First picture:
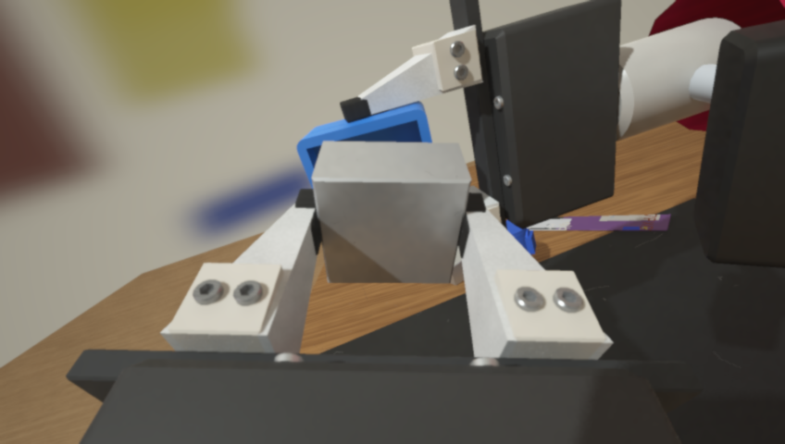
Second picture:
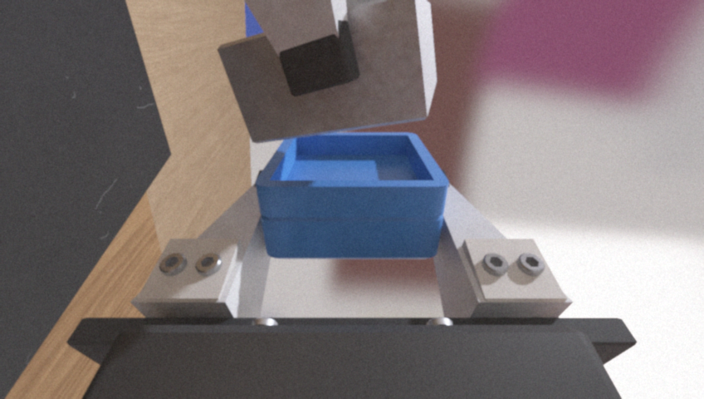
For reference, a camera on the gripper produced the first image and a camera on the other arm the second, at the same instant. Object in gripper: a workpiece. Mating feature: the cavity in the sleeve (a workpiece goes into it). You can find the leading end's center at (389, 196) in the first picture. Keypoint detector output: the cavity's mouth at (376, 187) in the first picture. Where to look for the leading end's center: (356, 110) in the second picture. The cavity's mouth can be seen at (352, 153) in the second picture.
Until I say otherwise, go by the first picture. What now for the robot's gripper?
Tilt the workpiece's tail end 4.7° left and 11.5° to the near side, pivoting on its leading end. Roll it 16.3° counterclockwise, as seen from its tail end. Shift the workpiece 5.6 mm left and 3.8 mm to the far side. Then guide it straight in.
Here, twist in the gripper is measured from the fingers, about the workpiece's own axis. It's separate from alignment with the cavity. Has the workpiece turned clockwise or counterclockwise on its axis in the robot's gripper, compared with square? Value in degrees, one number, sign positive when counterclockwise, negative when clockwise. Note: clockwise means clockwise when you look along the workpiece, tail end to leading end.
0.0
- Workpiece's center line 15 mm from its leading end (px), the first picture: (390, 222)
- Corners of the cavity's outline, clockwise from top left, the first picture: (306, 148), (417, 119), (440, 222), (342, 243)
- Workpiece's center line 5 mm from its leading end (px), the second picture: (352, 92)
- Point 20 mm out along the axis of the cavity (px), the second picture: (352, 89)
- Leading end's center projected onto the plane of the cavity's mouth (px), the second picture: (355, 160)
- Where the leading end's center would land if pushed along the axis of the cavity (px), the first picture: (391, 181)
